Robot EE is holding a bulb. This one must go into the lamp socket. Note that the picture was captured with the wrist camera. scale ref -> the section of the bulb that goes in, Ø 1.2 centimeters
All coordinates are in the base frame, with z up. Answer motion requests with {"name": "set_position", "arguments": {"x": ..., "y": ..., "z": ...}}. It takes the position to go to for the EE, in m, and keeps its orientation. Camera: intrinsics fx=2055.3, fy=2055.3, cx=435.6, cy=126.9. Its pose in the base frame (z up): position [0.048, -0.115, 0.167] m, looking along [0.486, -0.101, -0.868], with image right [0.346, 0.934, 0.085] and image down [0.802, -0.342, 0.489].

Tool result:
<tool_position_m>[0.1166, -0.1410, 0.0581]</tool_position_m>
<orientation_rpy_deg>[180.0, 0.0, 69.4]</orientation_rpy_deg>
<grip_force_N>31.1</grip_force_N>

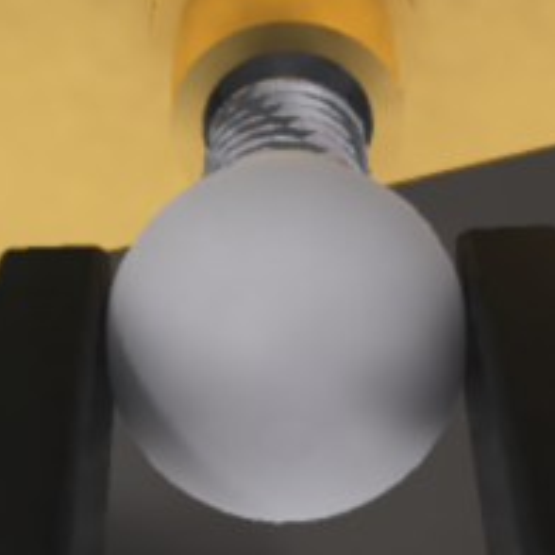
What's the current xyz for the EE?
[0.1166, -0.1410, 0.0581]
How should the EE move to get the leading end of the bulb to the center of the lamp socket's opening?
{"name": "set_position", "arguments": {"x": 0.1166, "y": -0.1408, "z": 0.0550}}
